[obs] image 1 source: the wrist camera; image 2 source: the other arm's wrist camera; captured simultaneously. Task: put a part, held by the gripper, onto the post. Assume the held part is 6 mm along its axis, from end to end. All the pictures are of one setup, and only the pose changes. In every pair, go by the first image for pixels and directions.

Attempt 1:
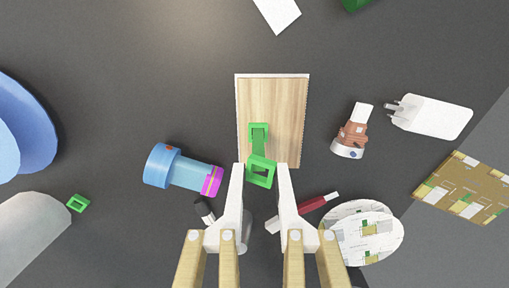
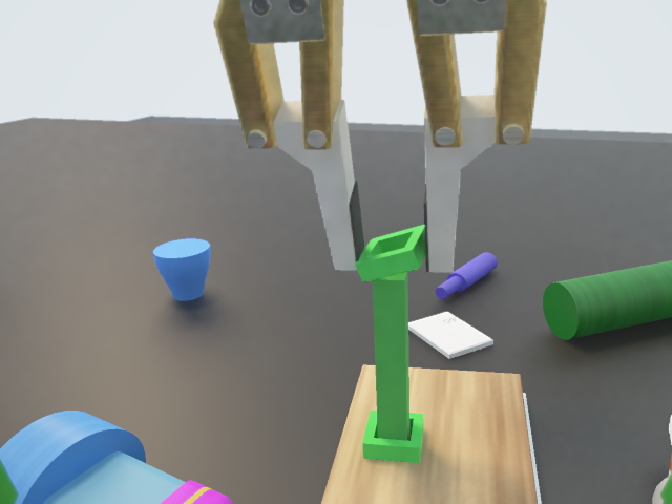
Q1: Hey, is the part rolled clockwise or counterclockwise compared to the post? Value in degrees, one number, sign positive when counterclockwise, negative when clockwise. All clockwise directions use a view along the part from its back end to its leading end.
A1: -8.7
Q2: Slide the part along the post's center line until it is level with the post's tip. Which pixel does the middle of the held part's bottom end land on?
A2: [261, 165]

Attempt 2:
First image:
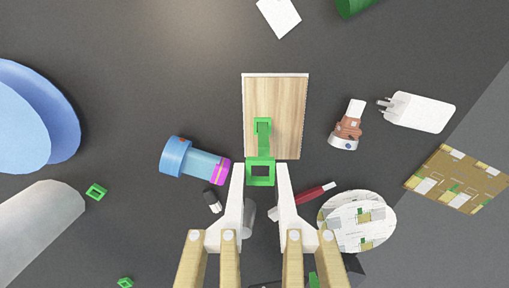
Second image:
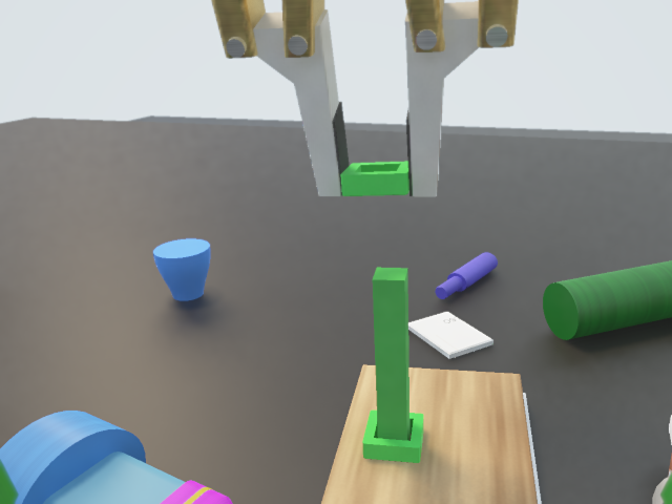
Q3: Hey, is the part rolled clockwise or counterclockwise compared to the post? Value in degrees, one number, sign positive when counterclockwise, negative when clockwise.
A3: 0.0
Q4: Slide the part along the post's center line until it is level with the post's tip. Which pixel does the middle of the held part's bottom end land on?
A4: [260, 150]

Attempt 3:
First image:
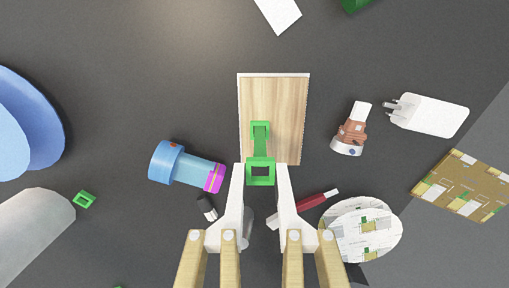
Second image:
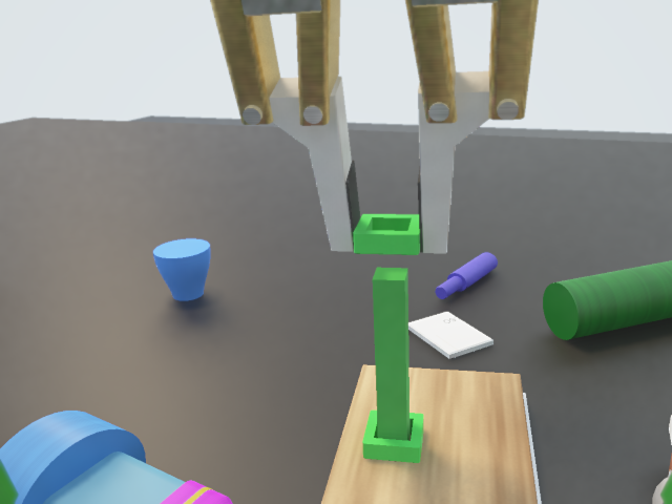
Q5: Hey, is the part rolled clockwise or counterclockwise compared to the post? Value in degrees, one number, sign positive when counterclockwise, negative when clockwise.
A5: 0.0
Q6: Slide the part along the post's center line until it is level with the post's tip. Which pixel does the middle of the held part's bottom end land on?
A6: [260, 161]

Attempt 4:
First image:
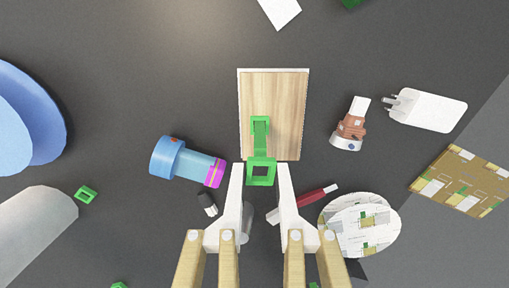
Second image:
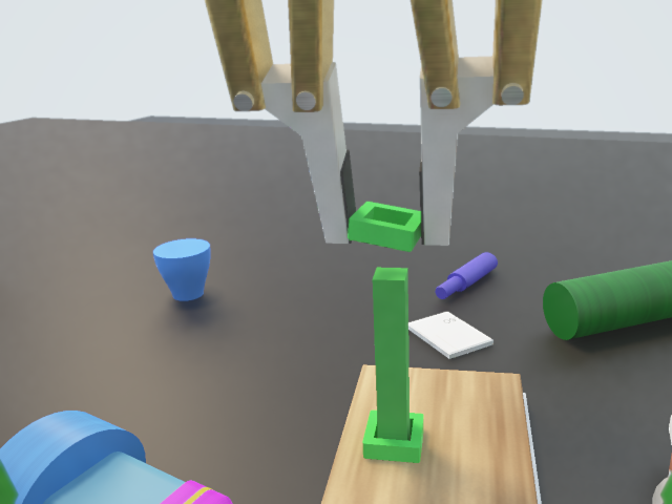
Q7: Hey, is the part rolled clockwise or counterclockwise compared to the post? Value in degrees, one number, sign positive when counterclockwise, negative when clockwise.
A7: -7.3
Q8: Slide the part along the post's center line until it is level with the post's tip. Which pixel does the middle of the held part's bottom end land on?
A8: [259, 158]
